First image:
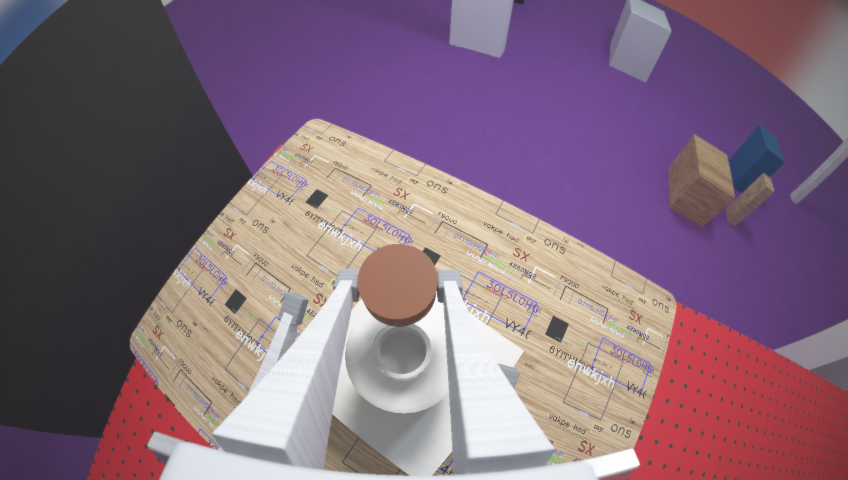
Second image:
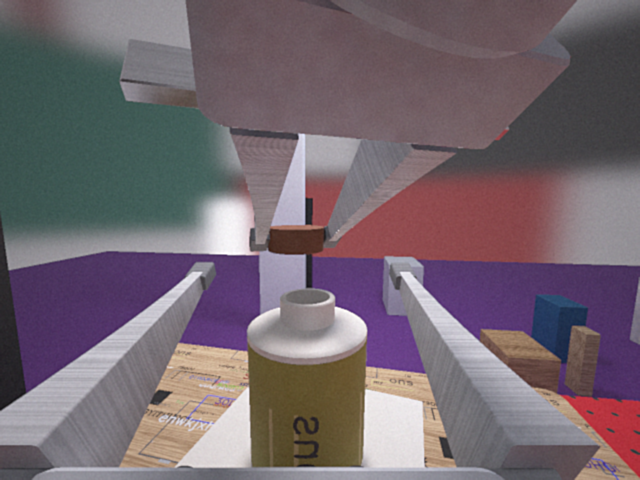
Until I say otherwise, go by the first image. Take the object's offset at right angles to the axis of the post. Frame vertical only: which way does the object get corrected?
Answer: Toward the bottom
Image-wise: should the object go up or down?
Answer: Down
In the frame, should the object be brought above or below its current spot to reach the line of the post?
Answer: Below
